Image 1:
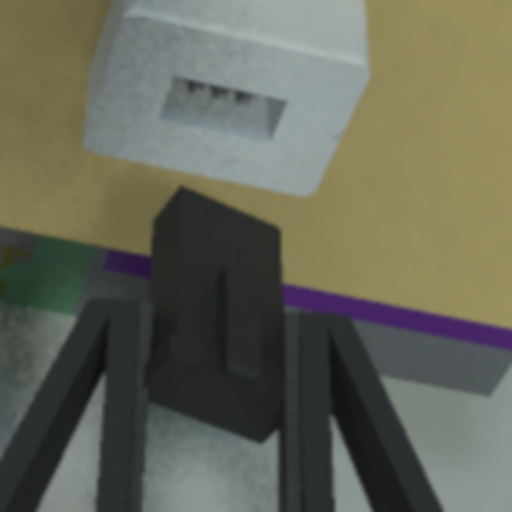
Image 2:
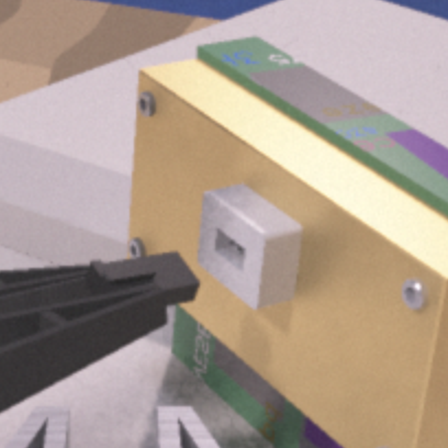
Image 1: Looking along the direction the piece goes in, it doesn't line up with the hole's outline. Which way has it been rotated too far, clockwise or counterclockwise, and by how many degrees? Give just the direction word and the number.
clockwise 15

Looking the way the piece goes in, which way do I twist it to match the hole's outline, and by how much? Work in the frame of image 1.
Counterclockwise, 15°

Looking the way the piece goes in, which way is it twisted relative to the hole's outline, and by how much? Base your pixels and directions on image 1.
Clockwise, 15°

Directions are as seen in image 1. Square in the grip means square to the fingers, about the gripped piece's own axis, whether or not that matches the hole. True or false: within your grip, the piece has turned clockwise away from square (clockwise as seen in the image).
True

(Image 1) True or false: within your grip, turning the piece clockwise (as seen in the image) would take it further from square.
True

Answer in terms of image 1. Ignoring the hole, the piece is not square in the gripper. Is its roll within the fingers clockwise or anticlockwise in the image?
Clockwise

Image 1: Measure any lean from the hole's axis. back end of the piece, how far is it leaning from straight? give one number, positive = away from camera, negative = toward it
-4°

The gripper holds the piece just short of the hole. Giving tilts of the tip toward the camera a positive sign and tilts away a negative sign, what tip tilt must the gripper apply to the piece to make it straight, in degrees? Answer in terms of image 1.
+4°

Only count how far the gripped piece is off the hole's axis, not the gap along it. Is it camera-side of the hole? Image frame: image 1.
No.
